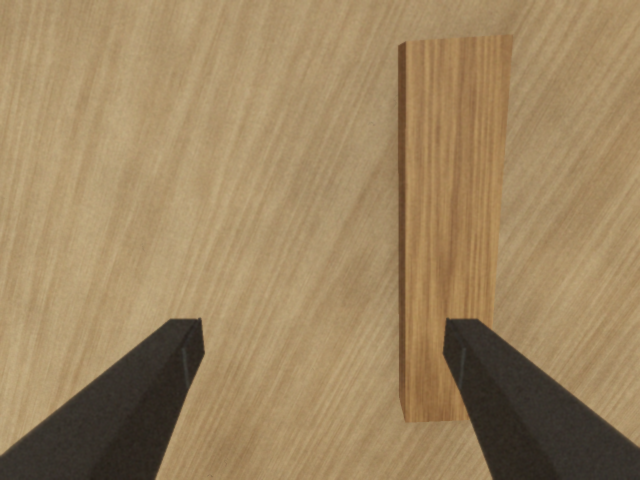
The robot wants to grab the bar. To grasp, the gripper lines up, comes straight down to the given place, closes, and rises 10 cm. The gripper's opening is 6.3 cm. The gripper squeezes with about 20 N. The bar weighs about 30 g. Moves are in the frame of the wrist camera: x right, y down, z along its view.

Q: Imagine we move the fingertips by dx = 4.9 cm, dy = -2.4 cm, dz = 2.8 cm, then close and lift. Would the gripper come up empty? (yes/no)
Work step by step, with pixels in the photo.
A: Open fingertips: [377, 244] and [572, 243]
Their height above the table: 0.7 cm
Way in: clear.
The fingers overlap it by 0.7 cm from their tips.
Width at the pads: 2.8 cm
Once gripped, the pads press on it head-on.
Weight: about 30 g
Center of mass: [445, 248], 0.2 cm horizontally from the middle of where it's gripped
The pads can hold that.
Answer: no
